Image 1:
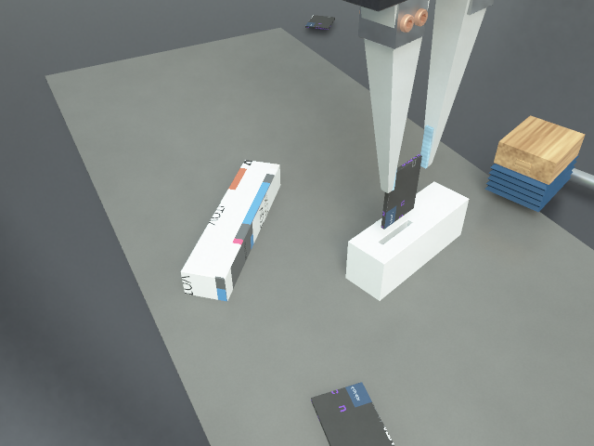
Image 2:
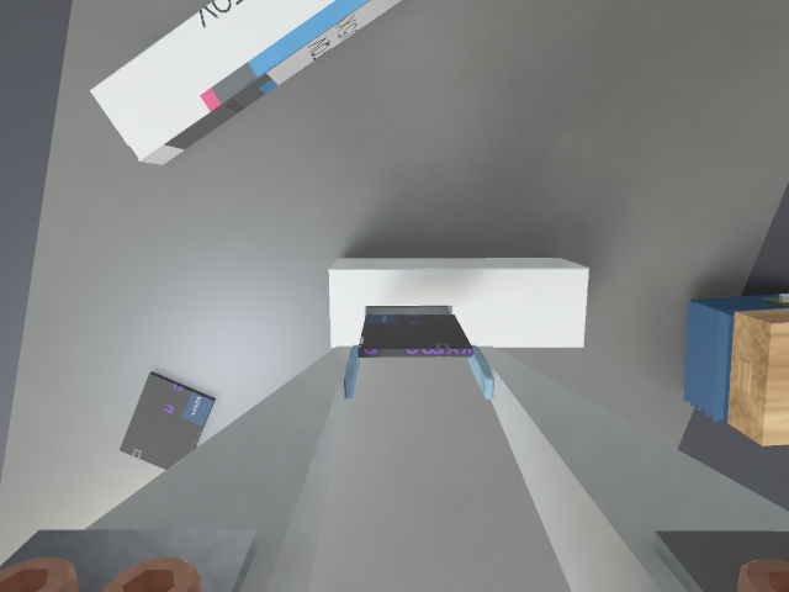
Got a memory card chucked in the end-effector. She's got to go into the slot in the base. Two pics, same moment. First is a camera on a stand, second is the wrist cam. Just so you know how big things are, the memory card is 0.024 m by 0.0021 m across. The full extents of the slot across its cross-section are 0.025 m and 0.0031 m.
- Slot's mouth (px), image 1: (395, 231)
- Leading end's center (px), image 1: (397, 217)
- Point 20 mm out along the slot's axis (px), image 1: (400, 200)
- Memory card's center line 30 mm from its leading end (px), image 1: (404, 168)
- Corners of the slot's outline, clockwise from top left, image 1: (377, 241), (408, 219), (413, 221), (382, 244)
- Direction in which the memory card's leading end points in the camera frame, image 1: [0.01, 0.77, 0.64]
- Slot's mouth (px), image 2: (409, 311)
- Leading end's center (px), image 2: (410, 318)
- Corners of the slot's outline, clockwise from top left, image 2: (365, 305), (452, 305), (452, 316), (365, 316)
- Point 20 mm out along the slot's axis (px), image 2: (411, 328)
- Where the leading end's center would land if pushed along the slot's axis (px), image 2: (409, 311)
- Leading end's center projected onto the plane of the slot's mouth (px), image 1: (395, 231)
